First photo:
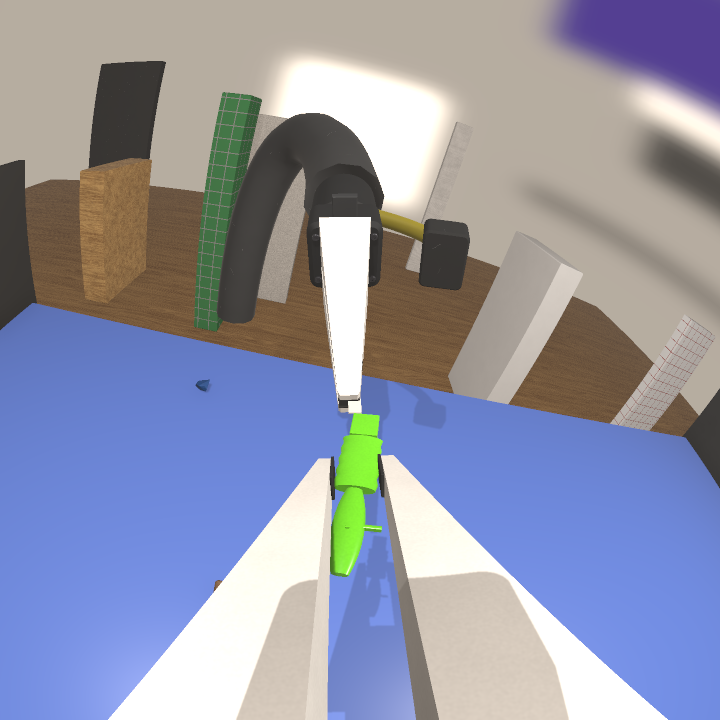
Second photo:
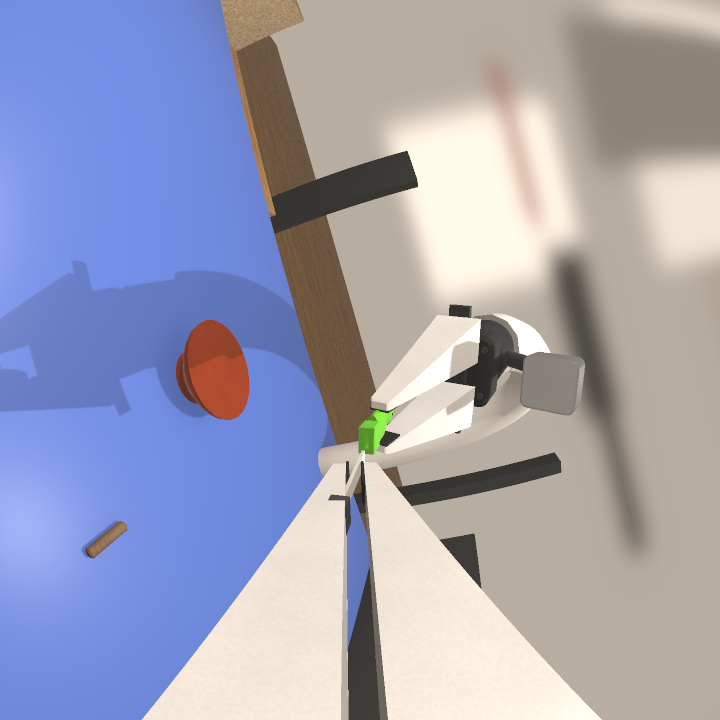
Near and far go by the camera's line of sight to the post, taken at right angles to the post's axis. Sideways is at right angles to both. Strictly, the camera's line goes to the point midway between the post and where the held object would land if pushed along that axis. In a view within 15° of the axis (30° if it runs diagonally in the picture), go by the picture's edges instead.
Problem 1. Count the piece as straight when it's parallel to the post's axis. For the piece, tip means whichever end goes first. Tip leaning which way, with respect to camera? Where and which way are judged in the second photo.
Toward the camera.
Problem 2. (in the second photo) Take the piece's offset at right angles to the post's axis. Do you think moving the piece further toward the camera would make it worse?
Yes
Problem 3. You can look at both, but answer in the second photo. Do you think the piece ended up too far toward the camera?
Yes
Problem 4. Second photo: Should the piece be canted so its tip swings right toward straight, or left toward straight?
Right
